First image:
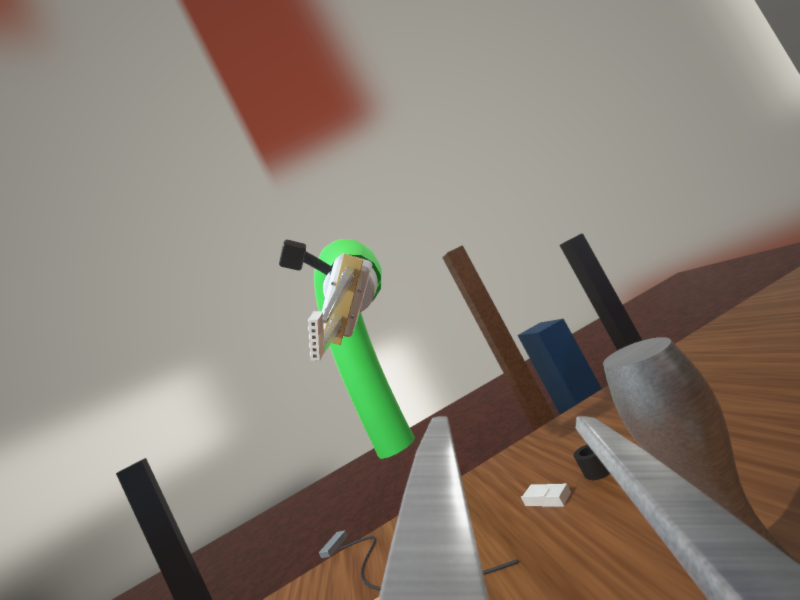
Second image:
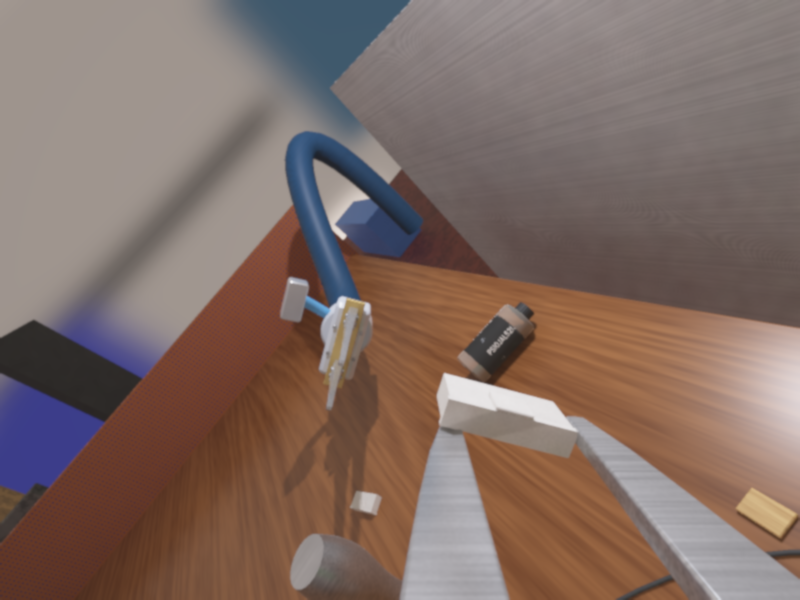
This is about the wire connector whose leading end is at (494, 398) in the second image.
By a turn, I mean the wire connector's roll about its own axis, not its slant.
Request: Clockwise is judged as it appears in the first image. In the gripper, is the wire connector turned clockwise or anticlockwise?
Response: anticlockwise
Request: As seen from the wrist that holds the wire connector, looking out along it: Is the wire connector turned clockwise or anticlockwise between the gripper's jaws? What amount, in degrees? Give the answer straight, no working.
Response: clockwise, 16 deg
